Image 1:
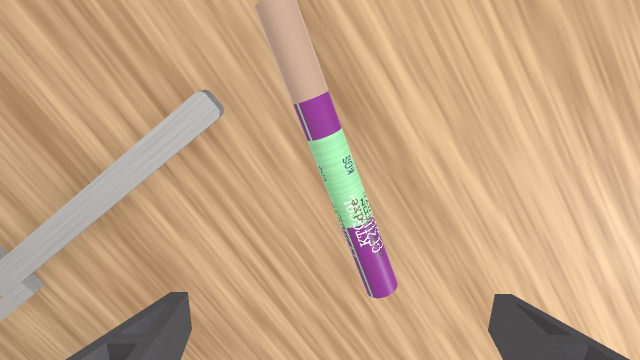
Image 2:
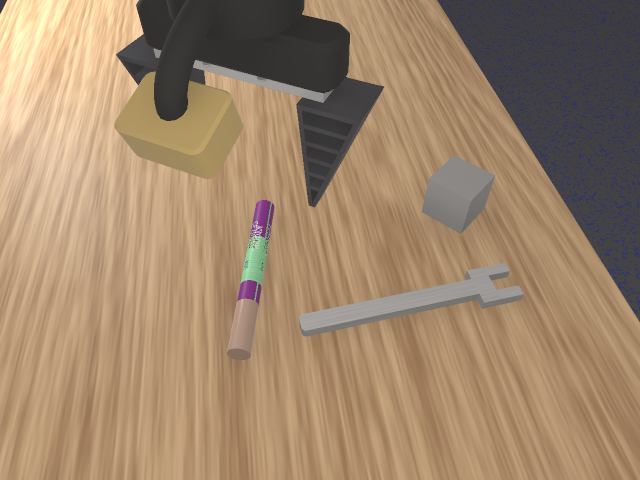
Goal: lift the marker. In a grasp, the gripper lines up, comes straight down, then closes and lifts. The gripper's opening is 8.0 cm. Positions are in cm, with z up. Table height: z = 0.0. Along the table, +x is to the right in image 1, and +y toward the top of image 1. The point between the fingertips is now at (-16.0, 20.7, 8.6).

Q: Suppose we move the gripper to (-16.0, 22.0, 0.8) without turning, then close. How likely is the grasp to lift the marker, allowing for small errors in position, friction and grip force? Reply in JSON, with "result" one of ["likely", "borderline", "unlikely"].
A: {"result": "borderline"}
